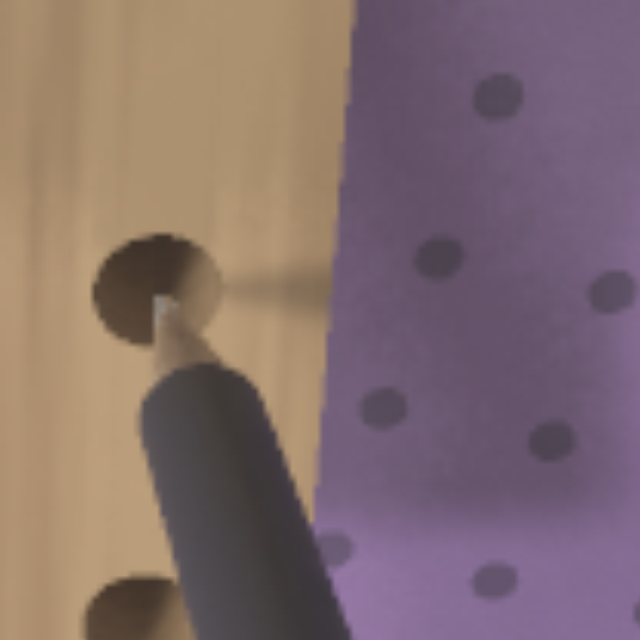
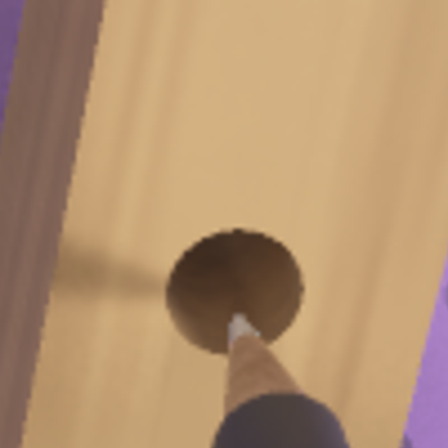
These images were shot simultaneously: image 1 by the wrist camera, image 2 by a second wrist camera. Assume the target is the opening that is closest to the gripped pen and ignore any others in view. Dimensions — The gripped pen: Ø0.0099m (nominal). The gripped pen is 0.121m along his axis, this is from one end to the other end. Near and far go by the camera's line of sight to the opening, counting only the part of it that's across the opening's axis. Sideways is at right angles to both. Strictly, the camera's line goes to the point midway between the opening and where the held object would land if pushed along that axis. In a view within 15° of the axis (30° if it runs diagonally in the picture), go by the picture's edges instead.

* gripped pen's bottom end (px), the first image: (163, 299)
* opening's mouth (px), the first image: (157, 292)
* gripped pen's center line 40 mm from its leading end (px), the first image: (248, 565)
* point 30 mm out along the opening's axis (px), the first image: (207, 491)
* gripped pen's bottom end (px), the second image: (238, 320)
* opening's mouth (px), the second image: (234, 292)
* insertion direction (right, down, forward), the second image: [-0.02, -0.33, 0.94]
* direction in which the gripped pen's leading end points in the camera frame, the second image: [0.01, -0.37, 0.93]
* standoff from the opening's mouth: 3.0 mm
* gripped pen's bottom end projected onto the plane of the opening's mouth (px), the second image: (231, 304)
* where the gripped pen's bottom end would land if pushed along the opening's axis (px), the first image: (158, 281)
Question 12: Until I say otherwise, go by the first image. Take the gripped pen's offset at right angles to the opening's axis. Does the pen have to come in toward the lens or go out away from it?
out
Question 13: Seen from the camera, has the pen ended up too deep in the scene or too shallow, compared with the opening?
Too shallow
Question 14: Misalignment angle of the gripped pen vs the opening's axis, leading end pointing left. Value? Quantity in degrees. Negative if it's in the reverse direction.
2
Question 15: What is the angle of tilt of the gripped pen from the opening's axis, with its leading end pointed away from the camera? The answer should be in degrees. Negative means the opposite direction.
2
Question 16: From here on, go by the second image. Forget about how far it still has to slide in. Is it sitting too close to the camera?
No
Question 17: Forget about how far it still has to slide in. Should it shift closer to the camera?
Yes
